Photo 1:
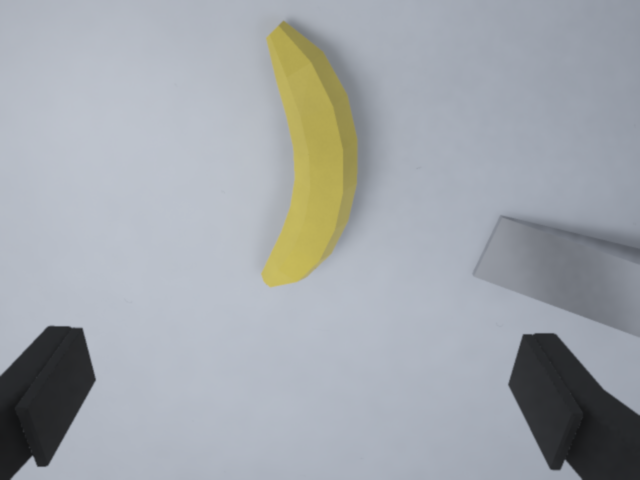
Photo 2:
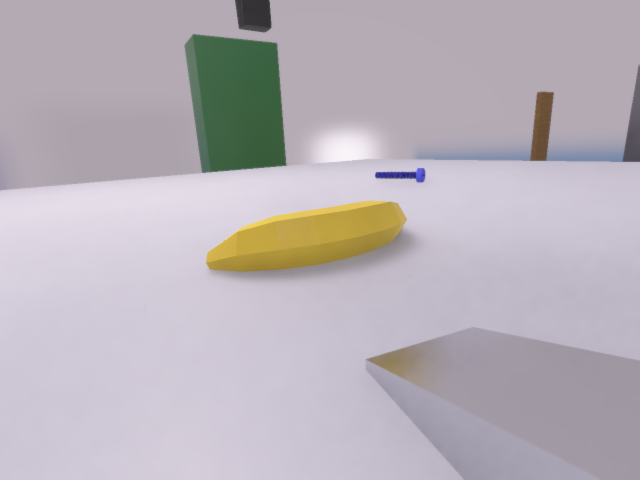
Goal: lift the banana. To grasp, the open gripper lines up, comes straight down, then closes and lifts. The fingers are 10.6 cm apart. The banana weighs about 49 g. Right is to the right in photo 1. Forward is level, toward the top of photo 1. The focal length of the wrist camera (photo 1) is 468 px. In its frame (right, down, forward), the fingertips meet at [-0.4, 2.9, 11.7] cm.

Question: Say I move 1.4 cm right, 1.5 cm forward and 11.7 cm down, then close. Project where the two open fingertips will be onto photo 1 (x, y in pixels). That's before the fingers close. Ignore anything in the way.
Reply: [222, 153] and [454, 159]

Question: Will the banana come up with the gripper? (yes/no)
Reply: yes
